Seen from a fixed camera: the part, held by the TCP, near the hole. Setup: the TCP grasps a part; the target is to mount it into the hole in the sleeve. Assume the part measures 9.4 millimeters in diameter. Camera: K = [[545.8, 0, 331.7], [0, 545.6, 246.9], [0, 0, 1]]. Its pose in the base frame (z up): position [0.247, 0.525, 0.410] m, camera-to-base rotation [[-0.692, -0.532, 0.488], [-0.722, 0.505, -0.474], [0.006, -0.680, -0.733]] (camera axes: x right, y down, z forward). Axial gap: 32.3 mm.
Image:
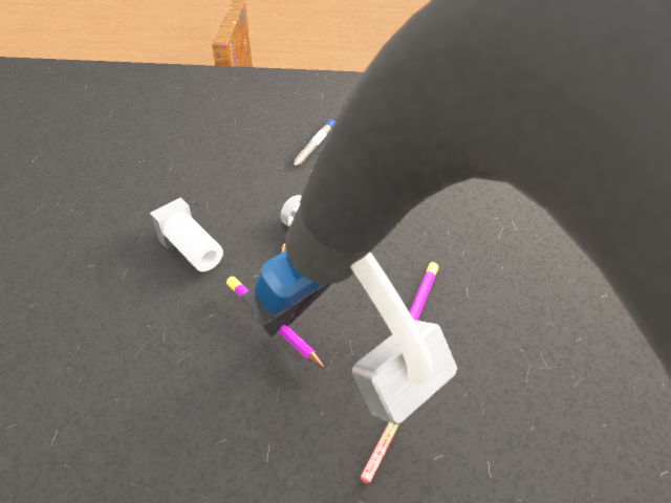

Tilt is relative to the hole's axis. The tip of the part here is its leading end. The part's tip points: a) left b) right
a
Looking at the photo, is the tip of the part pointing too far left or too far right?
It's pointing too far left.
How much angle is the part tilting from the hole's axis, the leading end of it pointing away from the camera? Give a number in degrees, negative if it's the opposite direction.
-1.4
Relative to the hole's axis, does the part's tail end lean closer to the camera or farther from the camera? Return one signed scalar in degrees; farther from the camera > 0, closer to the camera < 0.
1.4
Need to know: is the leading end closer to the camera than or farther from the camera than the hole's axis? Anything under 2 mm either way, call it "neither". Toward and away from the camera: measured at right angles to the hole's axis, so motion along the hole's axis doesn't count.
Farther
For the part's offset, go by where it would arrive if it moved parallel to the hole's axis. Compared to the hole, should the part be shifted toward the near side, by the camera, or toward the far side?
Toward the near side, 4.3 mm.
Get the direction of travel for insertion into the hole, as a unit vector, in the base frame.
[1.00, -0.04, 0.00]
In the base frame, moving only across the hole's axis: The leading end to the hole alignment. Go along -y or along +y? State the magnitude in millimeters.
+y, 0.9 mm
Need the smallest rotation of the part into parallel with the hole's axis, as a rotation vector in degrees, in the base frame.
[0, 1, -3]
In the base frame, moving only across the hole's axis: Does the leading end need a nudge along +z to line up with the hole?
Yes
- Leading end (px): [229, 280]
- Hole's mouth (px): [209, 258]
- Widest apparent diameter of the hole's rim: 18 px
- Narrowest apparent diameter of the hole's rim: 11 px
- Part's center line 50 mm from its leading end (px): [264, 312]
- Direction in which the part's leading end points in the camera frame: [-0.70, -0.54, 0.48]
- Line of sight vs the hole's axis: 51.1°
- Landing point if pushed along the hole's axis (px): [210, 260]
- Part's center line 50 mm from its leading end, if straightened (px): [262, 313]
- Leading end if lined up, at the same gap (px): [228, 277]
